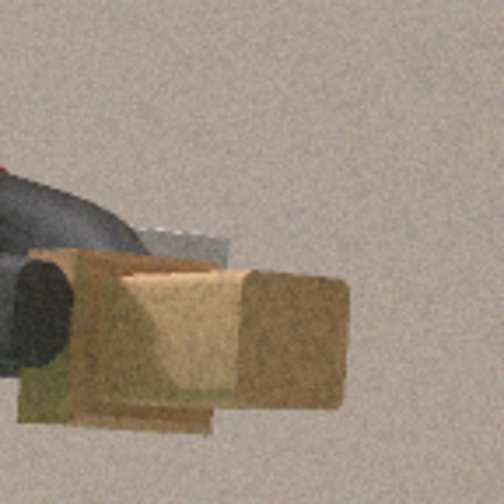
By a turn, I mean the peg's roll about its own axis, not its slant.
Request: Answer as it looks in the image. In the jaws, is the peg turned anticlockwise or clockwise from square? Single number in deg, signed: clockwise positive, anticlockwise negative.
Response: 0
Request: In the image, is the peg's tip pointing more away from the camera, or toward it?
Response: Toward
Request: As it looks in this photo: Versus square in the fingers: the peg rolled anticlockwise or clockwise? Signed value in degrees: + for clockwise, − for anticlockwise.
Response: 0
